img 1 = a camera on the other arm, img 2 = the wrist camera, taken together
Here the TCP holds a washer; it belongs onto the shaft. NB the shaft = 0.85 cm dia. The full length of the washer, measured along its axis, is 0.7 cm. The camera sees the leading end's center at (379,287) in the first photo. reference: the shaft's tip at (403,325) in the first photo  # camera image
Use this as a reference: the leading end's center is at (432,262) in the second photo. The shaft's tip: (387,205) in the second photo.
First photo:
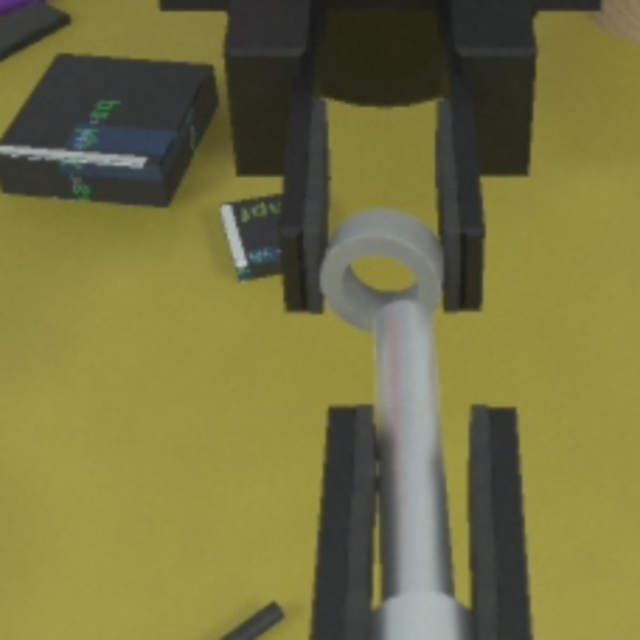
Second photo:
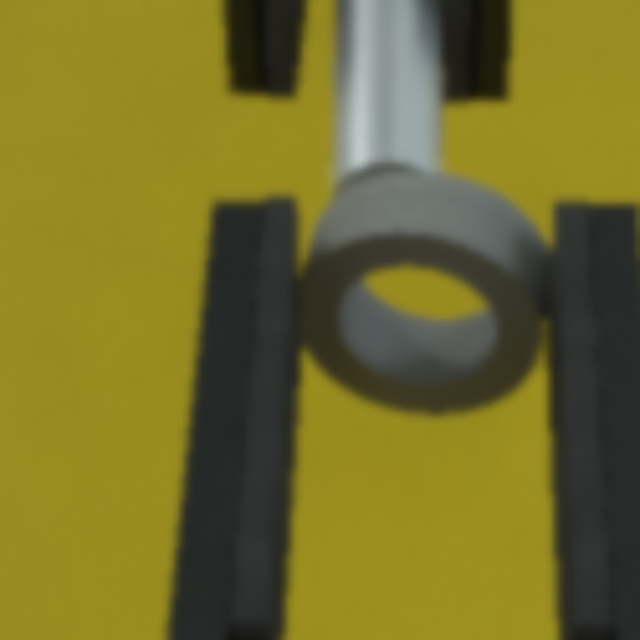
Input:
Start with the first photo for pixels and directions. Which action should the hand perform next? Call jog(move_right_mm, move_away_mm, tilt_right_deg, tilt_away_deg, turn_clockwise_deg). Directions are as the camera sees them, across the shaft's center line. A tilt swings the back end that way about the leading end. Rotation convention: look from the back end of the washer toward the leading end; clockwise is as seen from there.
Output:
jog(3.1, 1.1, -9, -1, 0)
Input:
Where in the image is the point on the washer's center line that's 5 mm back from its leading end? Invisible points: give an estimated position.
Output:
(384,266)
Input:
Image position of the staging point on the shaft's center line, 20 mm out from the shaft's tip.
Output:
(399,243)
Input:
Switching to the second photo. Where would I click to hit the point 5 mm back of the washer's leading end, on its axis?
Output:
(421,309)
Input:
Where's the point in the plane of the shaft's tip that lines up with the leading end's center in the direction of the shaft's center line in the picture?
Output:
(430,194)
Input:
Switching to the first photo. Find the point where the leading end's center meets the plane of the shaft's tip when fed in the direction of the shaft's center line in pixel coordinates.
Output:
(380,319)
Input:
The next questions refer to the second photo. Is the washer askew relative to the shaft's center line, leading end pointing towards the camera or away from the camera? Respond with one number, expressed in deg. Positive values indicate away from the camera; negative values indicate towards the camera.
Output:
0
